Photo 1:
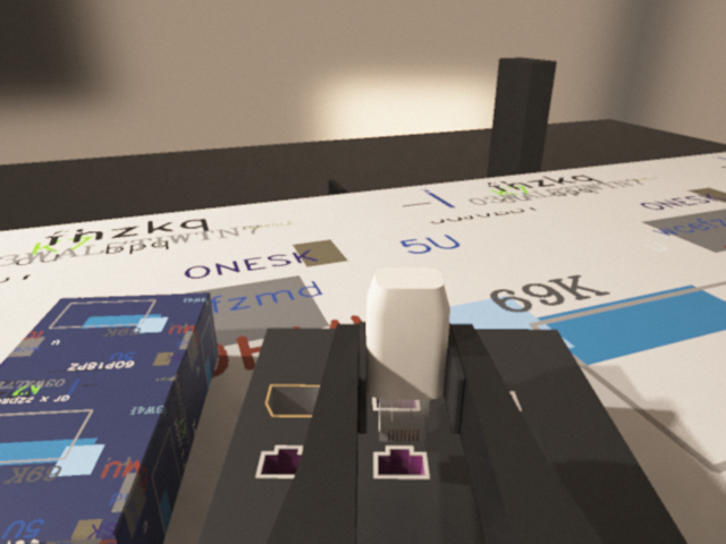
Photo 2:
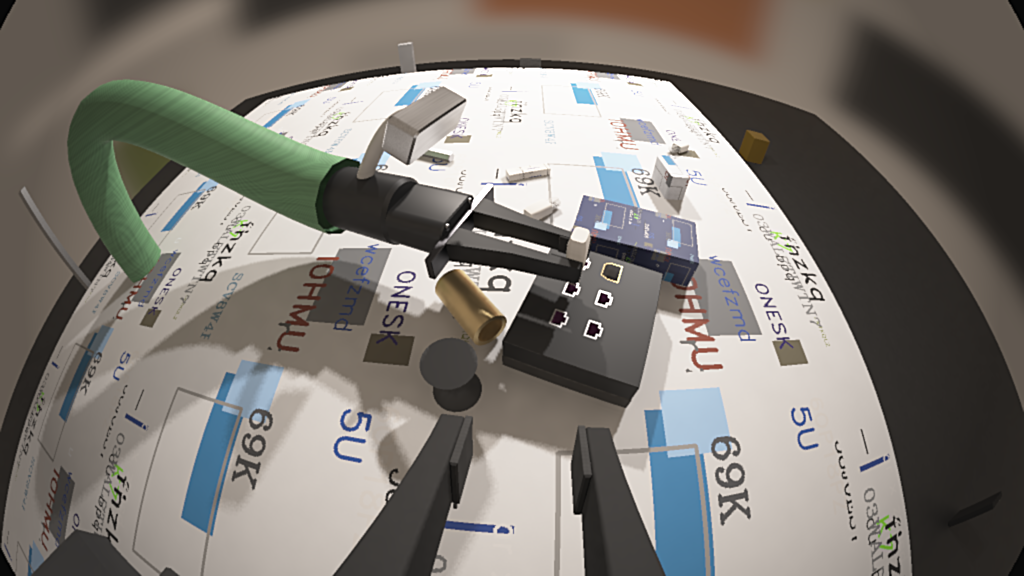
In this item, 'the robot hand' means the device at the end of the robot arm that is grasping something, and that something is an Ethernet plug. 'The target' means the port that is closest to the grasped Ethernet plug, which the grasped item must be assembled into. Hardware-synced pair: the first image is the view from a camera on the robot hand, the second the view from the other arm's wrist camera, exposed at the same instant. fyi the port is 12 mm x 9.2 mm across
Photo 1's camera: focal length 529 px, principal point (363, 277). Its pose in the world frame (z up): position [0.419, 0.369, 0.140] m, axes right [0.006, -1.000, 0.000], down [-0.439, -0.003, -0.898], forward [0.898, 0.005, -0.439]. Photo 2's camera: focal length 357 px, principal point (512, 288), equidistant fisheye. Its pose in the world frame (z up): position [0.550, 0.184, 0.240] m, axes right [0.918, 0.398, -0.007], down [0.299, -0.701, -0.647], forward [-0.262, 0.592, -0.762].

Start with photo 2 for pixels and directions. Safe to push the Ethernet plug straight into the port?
Yes. It's lined up and straight, so guide it straight in.
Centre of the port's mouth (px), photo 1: (400, 465)
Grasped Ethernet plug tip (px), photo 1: (402, 432)
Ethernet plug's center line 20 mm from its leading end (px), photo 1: (405, 366)
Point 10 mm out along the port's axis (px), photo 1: (402, 435)
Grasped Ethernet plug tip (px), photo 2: (572, 278)
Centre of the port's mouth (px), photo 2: (570, 288)
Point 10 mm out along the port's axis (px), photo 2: (572, 279)
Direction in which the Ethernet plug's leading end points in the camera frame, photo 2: [0.01, 0.65, 0.76]
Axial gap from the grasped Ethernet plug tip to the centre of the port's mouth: 10.9 mm
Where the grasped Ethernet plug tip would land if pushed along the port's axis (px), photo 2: (570, 288)
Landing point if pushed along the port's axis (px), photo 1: (400, 464)
